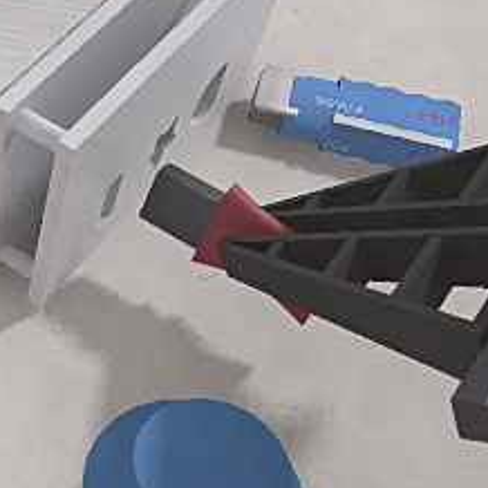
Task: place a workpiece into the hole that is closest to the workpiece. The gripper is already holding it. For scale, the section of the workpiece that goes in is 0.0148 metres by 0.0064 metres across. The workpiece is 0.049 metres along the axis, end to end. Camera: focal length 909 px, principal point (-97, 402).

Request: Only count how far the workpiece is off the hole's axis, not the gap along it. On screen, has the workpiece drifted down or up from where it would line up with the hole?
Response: Up
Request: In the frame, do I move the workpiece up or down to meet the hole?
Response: down
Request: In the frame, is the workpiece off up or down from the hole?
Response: up
